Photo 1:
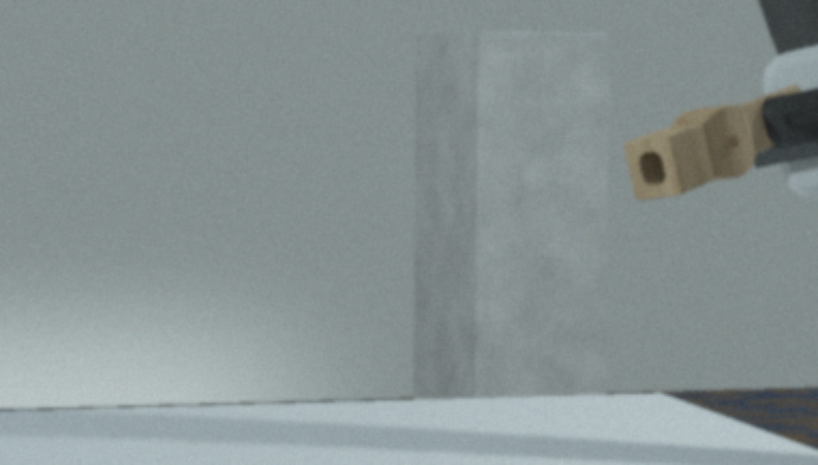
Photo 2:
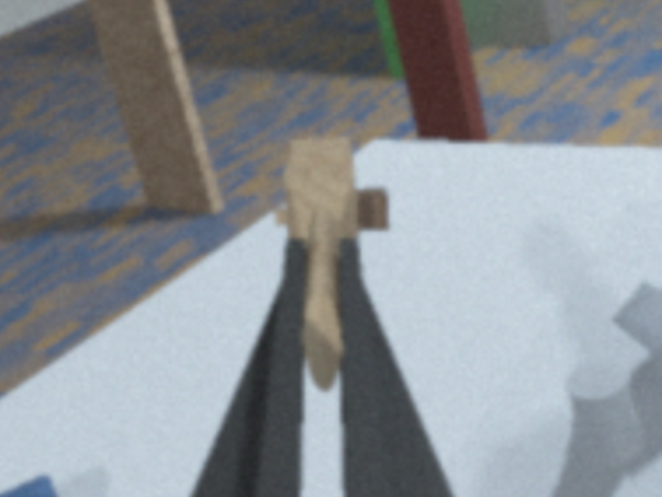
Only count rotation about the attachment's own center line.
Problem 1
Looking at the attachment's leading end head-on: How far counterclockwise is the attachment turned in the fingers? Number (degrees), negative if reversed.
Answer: -3.0

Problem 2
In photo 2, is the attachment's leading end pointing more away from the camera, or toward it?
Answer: Away

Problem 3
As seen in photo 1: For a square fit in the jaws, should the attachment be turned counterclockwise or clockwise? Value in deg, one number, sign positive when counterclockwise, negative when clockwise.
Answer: 3.0

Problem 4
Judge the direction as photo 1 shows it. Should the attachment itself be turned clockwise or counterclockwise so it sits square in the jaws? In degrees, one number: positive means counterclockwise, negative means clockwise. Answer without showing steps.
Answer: 3.0
